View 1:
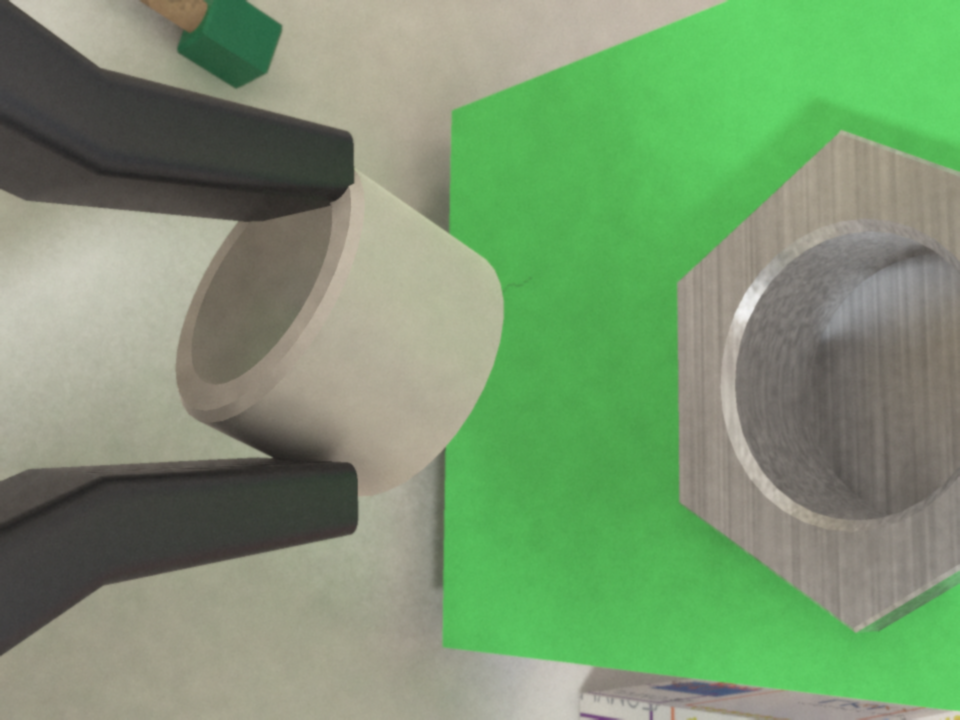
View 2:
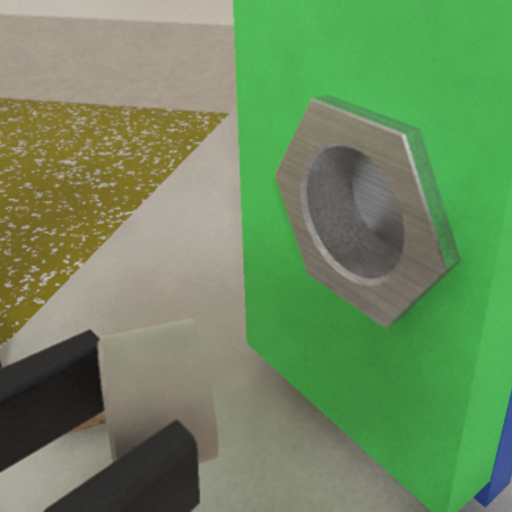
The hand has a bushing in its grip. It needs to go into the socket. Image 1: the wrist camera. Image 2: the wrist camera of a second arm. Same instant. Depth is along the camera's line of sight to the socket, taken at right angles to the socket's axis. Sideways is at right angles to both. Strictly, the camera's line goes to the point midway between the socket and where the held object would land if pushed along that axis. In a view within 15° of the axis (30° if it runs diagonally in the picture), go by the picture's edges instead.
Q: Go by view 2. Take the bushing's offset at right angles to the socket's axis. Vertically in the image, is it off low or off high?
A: Low
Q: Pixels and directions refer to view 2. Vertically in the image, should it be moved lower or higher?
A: Higher
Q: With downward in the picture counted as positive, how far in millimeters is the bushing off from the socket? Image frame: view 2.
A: +19 mm
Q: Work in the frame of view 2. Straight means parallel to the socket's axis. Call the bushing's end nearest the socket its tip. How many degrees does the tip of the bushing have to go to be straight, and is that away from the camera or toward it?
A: 14°, away from the camera
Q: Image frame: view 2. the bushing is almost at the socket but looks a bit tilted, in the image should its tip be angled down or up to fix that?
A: its tip should be angled up.
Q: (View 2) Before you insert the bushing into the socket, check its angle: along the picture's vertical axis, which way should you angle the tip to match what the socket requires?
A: Up
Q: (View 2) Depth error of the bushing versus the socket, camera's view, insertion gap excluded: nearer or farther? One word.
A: farther
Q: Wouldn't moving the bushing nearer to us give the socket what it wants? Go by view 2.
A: Yes
